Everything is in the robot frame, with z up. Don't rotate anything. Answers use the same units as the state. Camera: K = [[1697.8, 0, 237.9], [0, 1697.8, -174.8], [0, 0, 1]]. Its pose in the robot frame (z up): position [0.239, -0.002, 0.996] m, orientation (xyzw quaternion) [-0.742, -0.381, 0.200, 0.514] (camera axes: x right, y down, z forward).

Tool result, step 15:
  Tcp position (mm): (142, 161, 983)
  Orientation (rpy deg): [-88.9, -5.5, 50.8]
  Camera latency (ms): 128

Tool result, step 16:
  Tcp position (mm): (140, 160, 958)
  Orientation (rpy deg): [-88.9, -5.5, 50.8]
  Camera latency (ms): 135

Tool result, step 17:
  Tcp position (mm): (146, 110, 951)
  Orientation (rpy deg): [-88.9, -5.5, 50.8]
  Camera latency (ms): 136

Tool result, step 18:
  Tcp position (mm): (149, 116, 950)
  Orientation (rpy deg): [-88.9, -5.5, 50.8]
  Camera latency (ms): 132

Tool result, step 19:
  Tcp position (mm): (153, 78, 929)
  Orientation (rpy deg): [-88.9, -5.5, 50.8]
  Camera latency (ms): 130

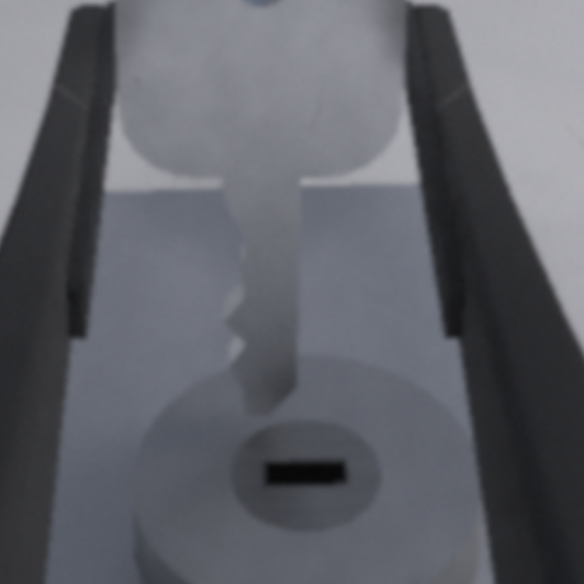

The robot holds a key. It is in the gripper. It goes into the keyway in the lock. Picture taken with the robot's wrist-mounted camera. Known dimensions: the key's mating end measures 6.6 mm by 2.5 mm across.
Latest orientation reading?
[-88.9, -5.5, 50.8]

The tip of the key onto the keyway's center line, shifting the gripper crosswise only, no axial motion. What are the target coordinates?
(160, 77, 929)

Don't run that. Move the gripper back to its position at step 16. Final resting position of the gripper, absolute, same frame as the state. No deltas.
(140, 160, 958)

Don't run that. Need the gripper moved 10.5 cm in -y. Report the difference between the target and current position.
(0, -105, 0)
